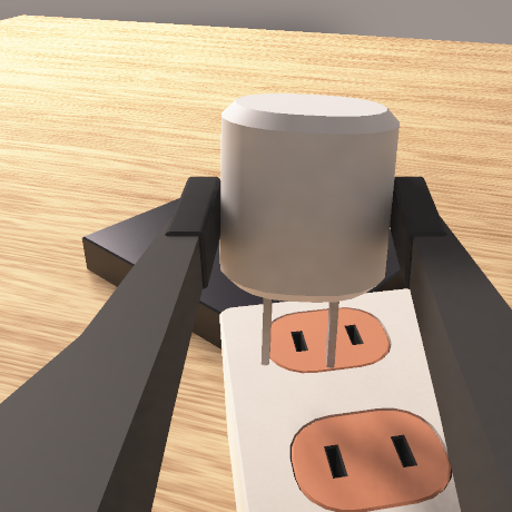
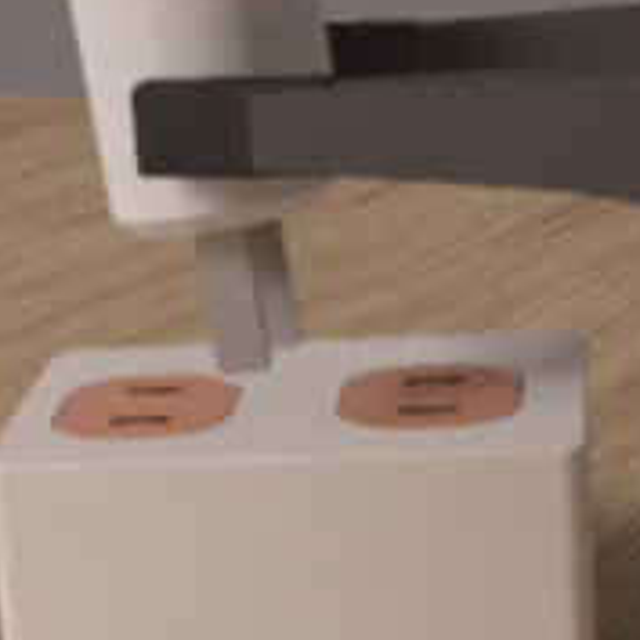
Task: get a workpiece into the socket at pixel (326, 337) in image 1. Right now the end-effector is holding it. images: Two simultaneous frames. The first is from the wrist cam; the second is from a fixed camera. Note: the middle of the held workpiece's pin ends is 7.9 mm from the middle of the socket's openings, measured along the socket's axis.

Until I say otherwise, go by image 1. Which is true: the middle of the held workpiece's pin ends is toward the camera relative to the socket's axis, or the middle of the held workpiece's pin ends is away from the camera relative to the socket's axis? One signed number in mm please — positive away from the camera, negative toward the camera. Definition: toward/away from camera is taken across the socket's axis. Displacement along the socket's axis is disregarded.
-18
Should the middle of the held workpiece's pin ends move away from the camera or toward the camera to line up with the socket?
Away
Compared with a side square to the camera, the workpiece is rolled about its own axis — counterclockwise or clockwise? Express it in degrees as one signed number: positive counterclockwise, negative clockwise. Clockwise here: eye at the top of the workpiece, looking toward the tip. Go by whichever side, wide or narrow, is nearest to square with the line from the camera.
1
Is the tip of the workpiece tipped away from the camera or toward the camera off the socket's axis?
Toward
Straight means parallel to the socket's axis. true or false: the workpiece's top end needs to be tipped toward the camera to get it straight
true
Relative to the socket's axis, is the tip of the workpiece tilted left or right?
Left
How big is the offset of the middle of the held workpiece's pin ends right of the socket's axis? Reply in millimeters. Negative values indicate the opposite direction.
-6
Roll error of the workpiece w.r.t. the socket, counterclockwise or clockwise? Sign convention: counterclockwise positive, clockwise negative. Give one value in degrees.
-11
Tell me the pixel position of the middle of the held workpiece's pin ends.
(297, 359)
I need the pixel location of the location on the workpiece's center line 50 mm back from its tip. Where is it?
(311, 107)
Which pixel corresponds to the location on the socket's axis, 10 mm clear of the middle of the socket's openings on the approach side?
(327, 300)
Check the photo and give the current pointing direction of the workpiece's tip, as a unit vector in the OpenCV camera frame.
[-0.05, 0.95, 0.32]
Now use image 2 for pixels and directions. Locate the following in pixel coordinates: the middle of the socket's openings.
(147, 405)
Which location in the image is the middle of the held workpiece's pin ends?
(262, 360)
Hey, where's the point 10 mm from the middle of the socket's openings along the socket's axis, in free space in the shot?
(140, 328)
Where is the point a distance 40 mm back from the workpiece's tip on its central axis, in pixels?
(201, 26)
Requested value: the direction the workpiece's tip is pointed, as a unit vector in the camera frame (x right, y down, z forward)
[0.17, 0.95, 0.27]
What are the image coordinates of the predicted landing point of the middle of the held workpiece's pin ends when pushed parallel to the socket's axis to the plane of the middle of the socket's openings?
(266, 423)
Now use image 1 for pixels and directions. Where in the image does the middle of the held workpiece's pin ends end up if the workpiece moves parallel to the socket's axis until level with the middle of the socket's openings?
(298, 390)
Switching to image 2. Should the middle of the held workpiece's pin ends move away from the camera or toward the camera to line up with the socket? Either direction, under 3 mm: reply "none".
Away
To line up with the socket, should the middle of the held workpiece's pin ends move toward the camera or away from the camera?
Away
